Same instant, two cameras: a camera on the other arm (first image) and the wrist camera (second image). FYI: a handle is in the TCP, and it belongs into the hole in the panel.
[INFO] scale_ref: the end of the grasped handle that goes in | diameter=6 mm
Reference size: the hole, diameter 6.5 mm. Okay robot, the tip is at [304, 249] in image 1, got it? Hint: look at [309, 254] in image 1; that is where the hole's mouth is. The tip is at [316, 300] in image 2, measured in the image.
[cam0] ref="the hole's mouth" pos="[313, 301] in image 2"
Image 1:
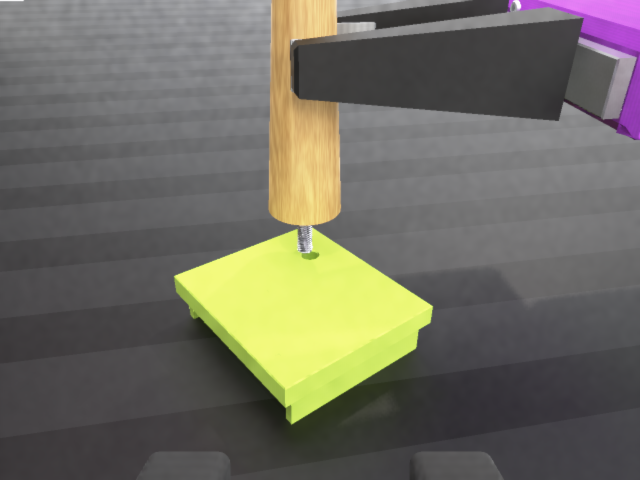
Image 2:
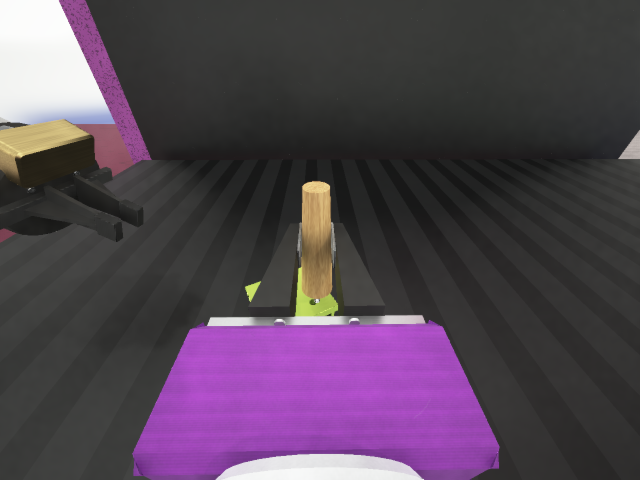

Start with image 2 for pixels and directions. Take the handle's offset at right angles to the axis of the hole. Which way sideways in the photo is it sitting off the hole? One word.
right
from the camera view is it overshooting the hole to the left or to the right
to the right
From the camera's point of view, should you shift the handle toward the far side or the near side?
The near side
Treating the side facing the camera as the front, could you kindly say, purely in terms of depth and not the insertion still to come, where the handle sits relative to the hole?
Behind it
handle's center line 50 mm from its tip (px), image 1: [304, 130]
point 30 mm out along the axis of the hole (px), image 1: [310, 186]
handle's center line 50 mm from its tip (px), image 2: [316, 260]
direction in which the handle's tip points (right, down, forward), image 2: [0.00, 0.80, 0.60]
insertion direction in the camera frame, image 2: [0.00, 0.80, 0.60]
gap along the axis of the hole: 0.1 mm
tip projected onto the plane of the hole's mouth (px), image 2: [316, 300]
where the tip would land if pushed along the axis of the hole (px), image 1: [304, 250]
